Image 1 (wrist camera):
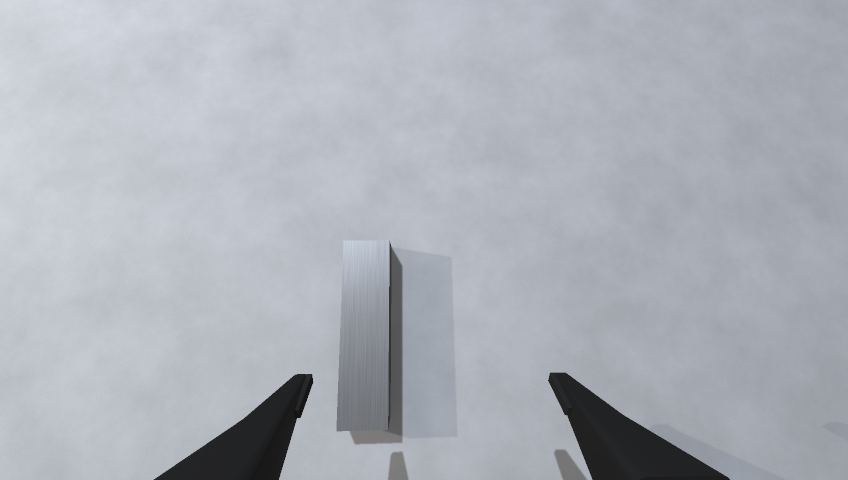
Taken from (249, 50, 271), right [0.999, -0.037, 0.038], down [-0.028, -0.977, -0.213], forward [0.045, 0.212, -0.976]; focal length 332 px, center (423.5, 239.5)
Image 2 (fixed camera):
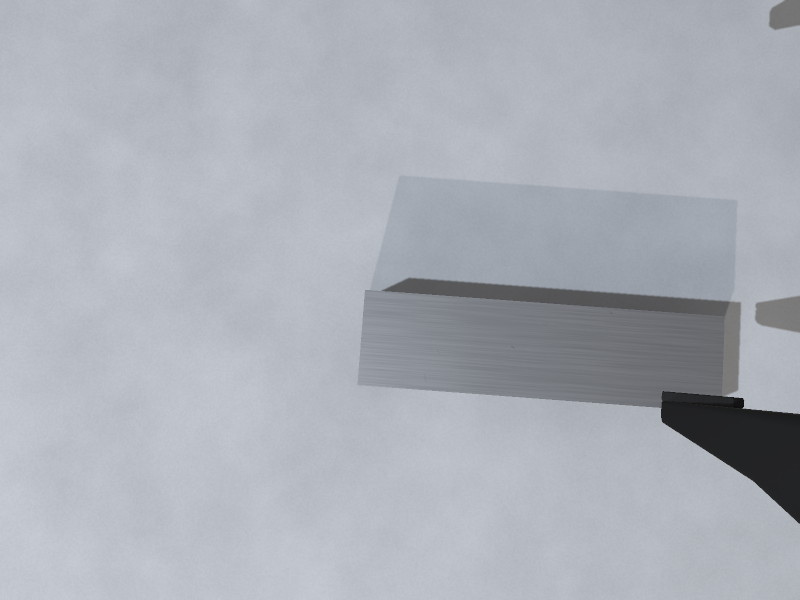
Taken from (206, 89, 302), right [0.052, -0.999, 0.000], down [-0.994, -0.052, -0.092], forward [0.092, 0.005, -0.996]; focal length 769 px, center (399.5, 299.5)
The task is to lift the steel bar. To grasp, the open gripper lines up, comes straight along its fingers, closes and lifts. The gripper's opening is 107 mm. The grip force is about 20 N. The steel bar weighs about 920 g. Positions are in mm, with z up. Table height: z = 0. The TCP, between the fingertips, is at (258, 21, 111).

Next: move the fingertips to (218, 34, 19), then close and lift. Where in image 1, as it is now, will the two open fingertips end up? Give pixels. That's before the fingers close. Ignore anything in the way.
(294, 336) and (442, 336)

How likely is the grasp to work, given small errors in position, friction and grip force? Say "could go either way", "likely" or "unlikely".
likely

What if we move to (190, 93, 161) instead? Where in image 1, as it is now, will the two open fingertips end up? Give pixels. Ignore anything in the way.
(72, 186) and (391, 190)

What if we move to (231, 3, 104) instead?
(256, 420) and (490, 417)

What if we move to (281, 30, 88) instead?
(371, 348) and (572, 347)

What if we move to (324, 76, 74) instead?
(445, 262) and (619, 263)
